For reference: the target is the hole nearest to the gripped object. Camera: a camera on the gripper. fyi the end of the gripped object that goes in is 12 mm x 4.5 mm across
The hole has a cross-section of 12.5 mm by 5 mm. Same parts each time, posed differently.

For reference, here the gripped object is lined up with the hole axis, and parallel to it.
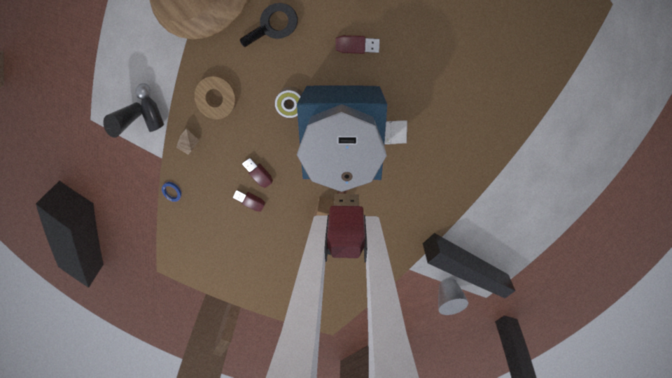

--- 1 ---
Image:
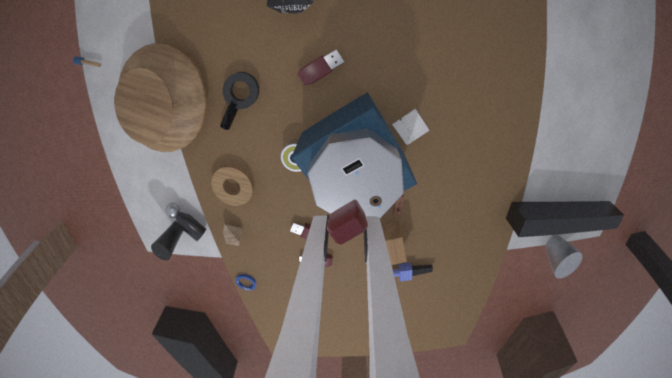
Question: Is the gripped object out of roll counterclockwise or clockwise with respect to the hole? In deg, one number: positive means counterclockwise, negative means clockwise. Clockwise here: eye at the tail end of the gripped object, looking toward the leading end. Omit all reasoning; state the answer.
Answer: -1
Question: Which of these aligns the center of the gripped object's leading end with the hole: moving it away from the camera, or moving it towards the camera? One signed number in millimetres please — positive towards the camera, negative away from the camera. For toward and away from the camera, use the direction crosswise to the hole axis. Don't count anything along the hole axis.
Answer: 4
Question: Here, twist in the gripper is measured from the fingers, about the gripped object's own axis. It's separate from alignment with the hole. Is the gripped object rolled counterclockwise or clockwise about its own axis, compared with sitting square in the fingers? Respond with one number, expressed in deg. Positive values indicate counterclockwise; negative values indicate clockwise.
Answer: 32
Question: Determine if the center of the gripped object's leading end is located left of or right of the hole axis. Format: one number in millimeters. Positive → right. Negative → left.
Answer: -4
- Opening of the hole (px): (352, 167)
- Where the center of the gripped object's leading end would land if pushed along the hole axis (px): (346, 172)
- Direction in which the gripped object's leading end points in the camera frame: [0.03, -0.18, 0.98]

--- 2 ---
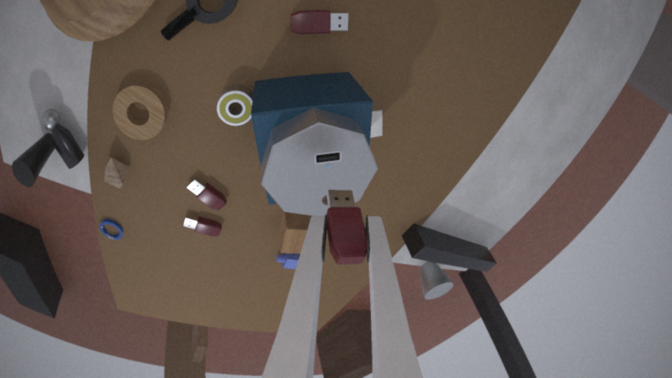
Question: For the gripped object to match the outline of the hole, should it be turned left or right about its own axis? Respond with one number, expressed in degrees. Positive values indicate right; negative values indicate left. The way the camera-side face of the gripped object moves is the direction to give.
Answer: -9
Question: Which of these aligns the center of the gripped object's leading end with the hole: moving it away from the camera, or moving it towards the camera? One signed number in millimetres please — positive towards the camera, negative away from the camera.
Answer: 9
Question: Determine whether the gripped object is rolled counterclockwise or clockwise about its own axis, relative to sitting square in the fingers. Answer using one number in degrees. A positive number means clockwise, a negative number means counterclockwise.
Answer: 12
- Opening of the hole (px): (328, 157)
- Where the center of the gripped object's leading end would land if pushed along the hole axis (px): (331, 169)
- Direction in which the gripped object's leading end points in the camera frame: [-0.13, -0.75, 0.64]

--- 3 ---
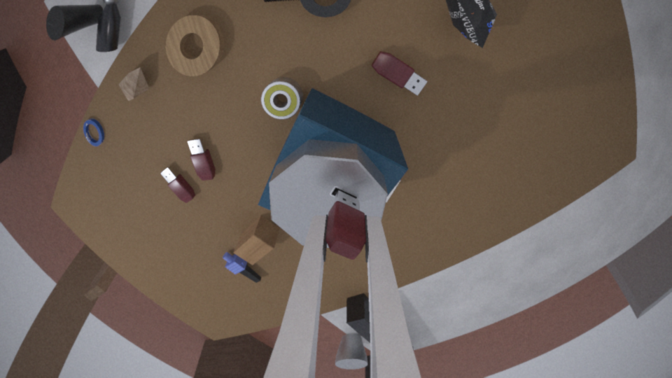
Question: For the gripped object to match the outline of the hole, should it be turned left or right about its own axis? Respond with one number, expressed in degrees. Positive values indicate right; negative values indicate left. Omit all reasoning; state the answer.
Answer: 0
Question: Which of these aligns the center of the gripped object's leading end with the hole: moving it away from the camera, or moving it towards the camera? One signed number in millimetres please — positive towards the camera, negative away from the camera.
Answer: 0
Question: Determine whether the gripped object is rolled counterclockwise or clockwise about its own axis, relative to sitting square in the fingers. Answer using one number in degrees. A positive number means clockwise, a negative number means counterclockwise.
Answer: 29
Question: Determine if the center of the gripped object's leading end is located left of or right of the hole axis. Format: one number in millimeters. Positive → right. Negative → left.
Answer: 1
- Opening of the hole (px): (344, 195)
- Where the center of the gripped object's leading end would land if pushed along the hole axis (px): (347, 196)
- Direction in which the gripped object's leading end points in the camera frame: [0.05, -0.53, 0.85]

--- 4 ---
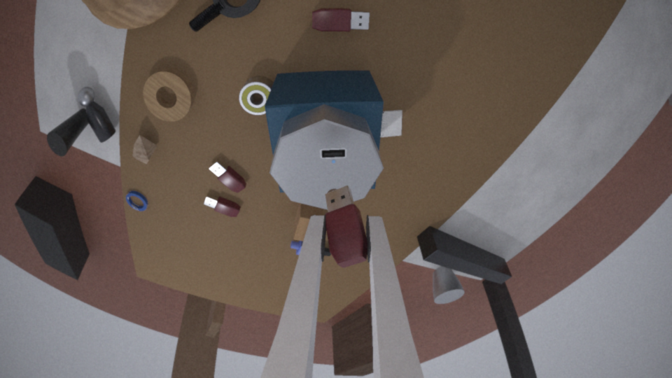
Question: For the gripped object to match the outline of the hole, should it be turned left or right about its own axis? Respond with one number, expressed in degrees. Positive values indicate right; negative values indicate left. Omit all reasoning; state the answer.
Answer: 24
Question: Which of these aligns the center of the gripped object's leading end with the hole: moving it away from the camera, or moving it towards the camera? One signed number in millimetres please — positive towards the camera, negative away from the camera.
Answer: 5
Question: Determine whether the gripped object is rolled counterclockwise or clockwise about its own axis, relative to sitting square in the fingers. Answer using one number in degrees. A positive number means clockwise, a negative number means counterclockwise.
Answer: -23
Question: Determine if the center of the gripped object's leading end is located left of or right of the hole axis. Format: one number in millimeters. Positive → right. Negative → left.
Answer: 1
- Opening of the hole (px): (333, 153)
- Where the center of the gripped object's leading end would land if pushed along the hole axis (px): (335, 161)
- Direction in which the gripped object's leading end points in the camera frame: [-0.16, -0.79, 0.59]

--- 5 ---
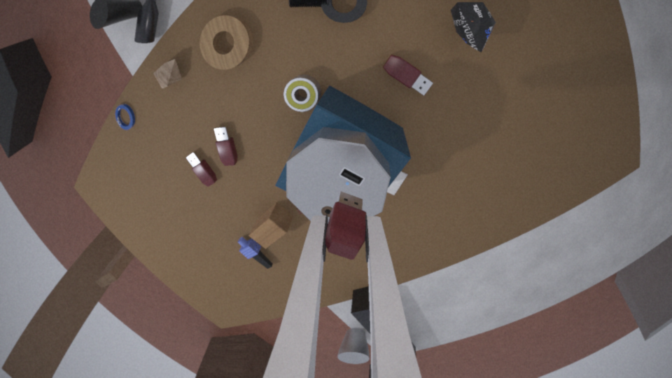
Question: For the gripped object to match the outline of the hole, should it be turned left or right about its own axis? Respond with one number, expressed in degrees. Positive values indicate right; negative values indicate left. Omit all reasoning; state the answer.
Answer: 9
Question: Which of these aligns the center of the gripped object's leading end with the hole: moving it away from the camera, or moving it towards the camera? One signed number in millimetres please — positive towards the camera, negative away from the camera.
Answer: -1
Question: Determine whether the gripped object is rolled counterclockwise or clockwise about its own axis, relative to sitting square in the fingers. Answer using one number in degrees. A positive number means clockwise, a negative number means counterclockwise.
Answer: 20
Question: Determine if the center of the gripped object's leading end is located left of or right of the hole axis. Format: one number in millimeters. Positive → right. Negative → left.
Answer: 1
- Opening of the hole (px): (351, 176)
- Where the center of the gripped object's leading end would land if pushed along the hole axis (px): (353, 174)
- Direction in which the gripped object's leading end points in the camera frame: [0.11, -0.54, 0.83]

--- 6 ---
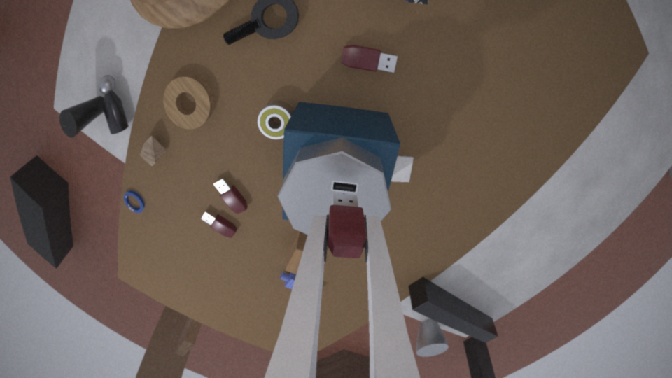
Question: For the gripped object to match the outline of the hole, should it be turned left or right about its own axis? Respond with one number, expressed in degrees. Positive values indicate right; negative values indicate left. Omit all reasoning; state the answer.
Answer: 0
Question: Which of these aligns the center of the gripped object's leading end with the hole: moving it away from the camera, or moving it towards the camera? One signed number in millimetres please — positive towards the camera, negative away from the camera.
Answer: -2
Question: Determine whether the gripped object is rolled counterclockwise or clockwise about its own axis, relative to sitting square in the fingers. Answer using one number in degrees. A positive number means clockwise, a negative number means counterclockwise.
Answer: 8
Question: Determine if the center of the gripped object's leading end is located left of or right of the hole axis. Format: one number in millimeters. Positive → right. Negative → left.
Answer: 0
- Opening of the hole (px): (344, 187)
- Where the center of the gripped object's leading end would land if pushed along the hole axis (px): (344, 184)
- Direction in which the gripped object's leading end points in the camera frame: [-0.01, -0.56, 0.83]

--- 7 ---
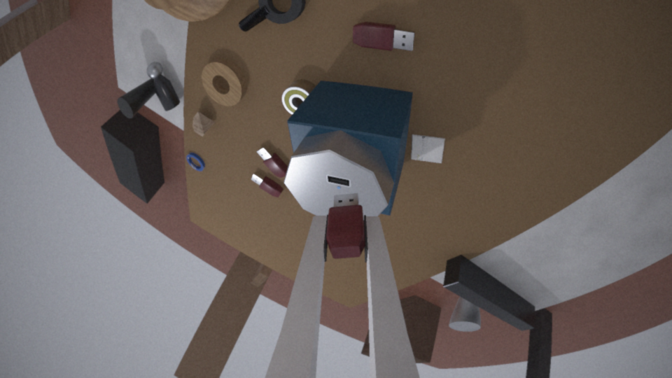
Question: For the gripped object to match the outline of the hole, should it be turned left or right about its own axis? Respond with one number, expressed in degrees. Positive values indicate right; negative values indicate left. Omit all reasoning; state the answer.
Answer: 8
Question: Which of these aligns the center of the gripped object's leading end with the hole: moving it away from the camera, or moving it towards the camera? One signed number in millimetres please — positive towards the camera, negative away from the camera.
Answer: -7
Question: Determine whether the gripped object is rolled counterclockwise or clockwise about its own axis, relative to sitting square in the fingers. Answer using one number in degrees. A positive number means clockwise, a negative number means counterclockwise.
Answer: -8
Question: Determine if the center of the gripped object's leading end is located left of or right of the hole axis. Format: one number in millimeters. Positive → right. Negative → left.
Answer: 7
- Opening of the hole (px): (338, 180)
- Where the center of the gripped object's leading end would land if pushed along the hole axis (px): (354, 178)
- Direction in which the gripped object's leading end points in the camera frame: [0.04, -0.57, 0.82]
